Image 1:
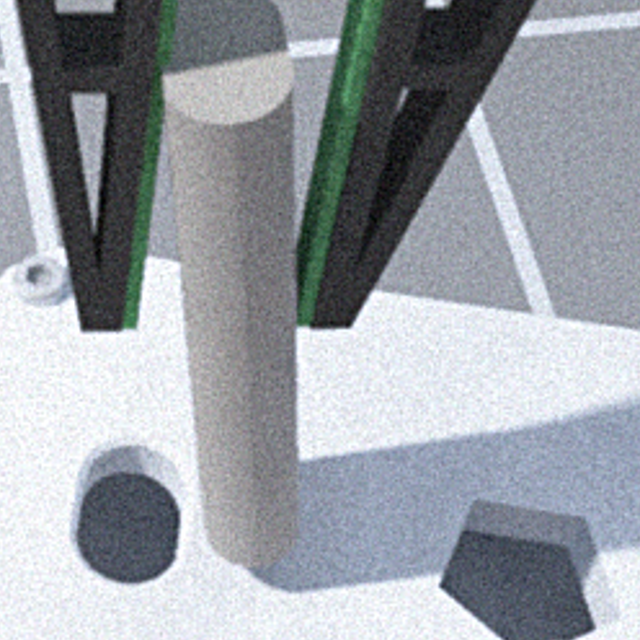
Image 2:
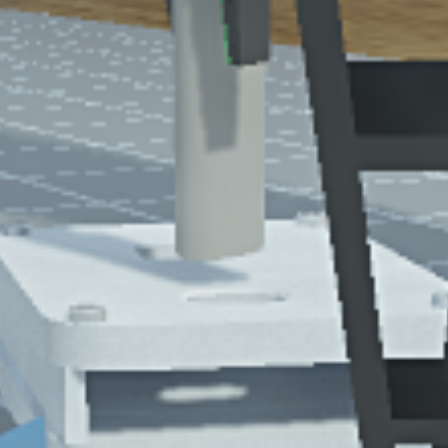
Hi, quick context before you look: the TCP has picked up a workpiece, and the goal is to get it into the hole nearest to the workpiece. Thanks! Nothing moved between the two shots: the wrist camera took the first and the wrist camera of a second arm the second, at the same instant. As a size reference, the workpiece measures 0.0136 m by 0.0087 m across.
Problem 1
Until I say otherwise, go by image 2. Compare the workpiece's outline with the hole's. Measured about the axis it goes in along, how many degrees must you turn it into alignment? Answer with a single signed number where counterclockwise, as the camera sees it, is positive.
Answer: -11 degrees
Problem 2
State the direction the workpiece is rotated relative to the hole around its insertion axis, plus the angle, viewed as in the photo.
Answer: counterclockwise, 11°
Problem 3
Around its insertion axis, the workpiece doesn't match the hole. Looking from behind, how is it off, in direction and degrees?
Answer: Counter-clockwise by 11°
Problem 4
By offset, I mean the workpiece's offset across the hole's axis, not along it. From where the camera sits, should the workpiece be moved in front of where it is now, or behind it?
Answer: in front
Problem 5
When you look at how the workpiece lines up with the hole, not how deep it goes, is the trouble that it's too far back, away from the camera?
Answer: Yes
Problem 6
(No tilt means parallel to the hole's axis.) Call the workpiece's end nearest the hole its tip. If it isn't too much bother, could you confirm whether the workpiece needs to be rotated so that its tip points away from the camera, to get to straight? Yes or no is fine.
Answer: No
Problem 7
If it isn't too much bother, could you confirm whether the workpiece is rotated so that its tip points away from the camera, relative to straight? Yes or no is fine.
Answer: Yes
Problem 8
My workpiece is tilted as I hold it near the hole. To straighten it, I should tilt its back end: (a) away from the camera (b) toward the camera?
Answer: a
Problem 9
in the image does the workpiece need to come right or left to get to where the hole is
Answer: right
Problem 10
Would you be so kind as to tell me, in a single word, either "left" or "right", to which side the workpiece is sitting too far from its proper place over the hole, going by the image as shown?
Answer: left
